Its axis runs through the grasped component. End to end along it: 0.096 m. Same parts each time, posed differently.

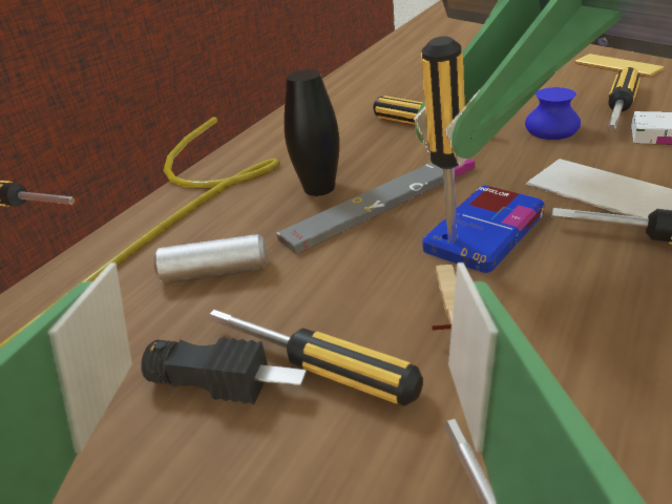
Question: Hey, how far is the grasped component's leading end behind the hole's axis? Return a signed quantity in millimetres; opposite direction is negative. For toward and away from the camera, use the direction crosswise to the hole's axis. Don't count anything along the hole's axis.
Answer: -1.8
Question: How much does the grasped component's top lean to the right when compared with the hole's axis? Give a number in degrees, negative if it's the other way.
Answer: -3
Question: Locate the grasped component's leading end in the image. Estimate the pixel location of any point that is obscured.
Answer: [452, 238]
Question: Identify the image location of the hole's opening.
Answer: [446, 236]

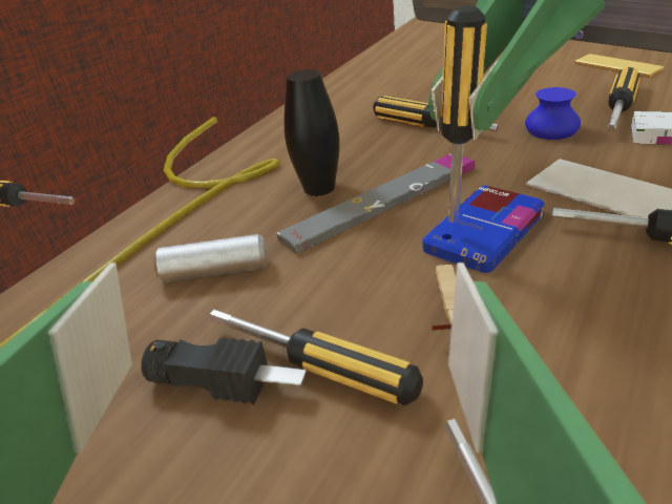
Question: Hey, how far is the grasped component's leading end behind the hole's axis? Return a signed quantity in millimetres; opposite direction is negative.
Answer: +2.5
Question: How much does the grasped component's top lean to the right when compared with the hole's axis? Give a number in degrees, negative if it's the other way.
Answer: +3
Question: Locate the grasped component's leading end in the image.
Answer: [453, 220]
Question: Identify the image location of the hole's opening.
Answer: [446, 236]

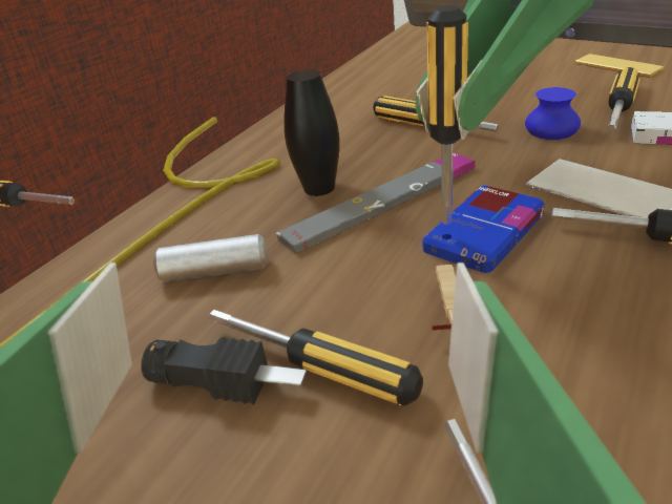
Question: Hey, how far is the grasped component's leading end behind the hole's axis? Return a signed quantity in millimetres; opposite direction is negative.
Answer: 0.0
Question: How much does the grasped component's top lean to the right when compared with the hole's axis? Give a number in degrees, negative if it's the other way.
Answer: 0
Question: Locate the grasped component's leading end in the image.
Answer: [446, 222]
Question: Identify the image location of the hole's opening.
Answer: [446, 236]

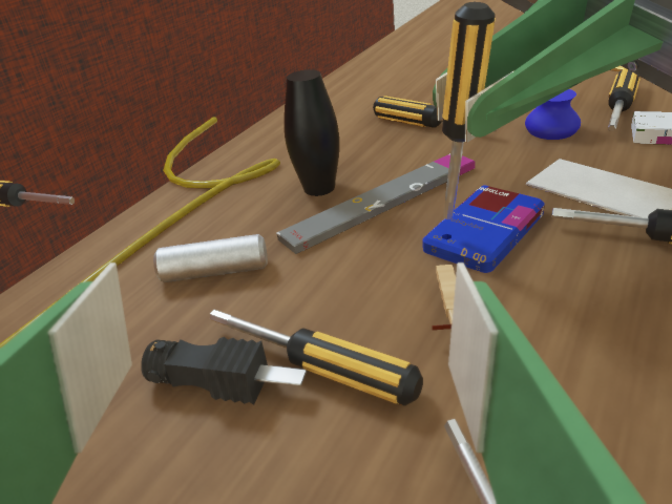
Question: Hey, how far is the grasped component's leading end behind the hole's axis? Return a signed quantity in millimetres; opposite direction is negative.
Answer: +1.0
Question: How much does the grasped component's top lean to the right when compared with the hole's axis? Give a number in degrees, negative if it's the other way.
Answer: +6
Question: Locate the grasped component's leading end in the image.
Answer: [448, 217]
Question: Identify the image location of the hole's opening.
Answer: [446, 236]

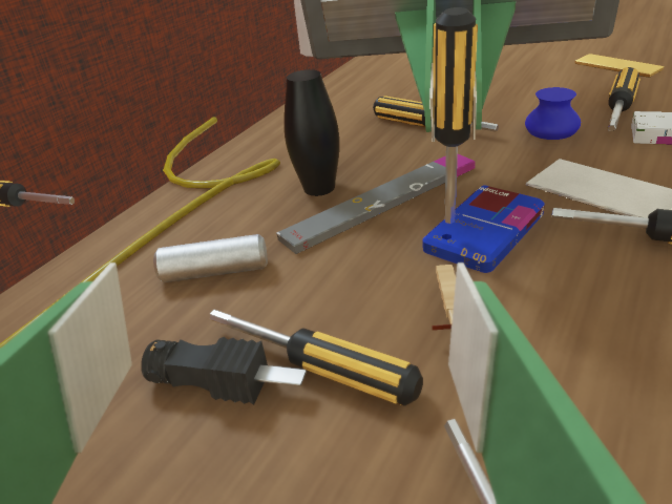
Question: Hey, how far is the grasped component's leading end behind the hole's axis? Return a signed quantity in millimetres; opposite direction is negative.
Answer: -0.7
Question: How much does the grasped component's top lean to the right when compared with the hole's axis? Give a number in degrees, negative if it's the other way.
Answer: +1
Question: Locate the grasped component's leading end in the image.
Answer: [449, 221]
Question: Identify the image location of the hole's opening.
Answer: [446, 236]

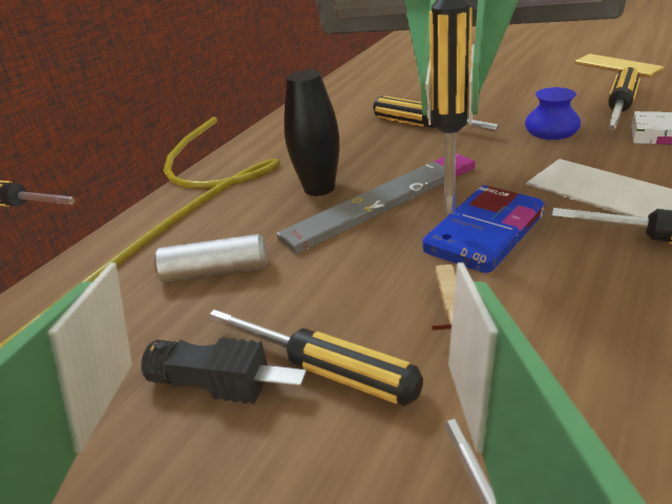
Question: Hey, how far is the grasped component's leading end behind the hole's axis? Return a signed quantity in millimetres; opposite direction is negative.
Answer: +3.7
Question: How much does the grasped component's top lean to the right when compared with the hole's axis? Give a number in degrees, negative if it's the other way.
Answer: 0
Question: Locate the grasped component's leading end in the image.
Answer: [449, 212]
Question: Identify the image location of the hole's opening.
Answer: [446, 236]

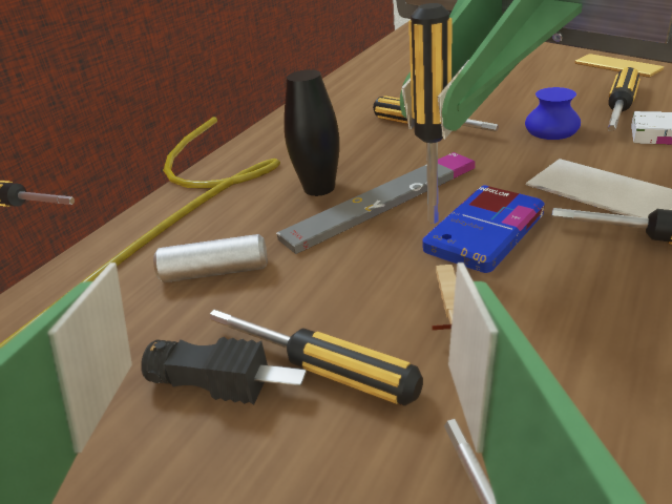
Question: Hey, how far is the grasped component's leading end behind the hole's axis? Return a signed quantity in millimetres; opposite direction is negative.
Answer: -2.2
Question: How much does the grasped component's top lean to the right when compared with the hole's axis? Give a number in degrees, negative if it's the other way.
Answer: 0
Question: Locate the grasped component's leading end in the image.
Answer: [433, 221]
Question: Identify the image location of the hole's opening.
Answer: [446, 236]

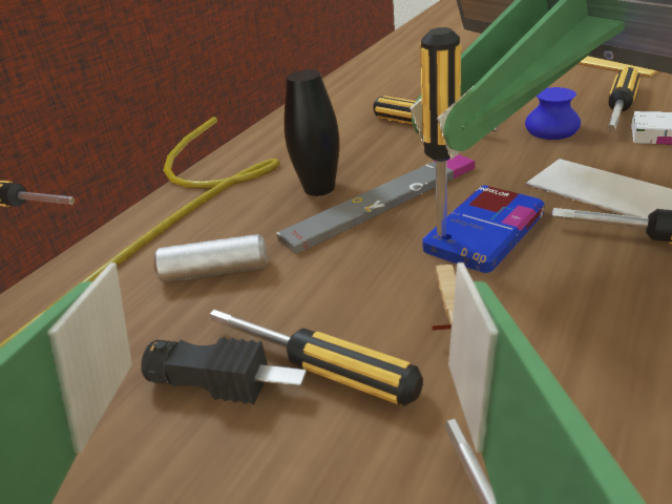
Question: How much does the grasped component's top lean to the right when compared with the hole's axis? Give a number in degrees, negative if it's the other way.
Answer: 0
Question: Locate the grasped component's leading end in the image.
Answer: [441, 233]
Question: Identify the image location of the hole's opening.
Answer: [446, 236]
